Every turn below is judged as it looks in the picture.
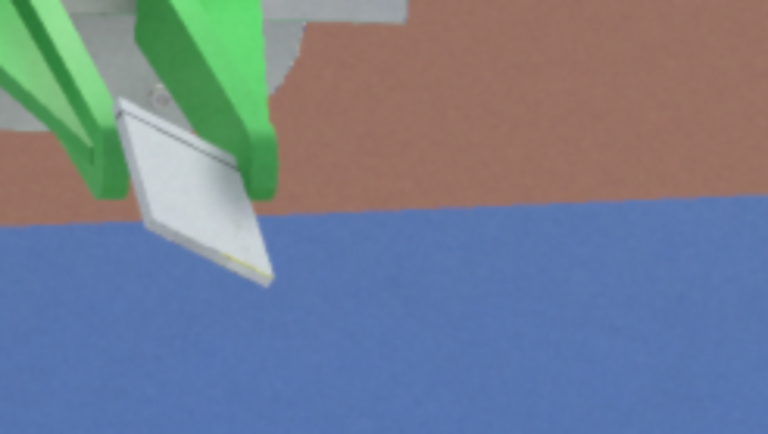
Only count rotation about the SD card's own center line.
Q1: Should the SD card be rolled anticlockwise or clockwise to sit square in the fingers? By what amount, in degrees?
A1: 29° anticlockwise
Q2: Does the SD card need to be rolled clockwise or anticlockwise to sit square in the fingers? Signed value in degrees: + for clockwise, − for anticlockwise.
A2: -29
